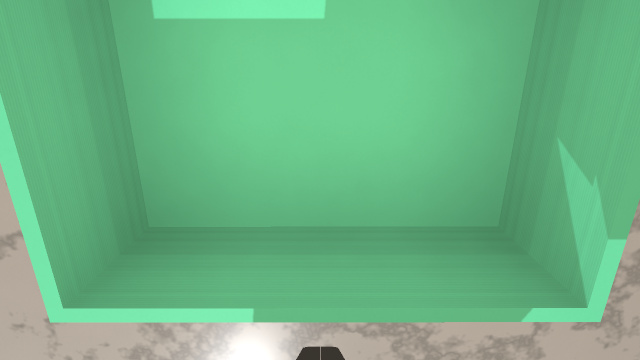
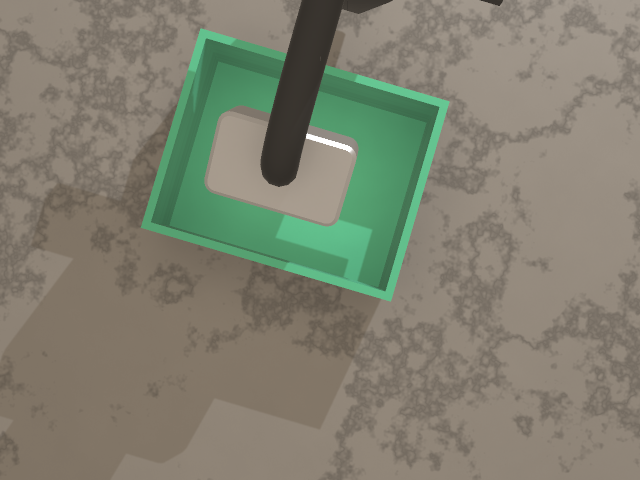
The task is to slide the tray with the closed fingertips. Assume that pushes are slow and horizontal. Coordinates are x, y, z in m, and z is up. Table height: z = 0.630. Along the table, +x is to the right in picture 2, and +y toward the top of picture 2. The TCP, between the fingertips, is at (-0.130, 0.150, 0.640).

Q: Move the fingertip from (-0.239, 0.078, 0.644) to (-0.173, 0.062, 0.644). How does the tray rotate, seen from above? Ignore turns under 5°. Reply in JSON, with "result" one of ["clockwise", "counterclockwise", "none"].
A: {"result": "none"}
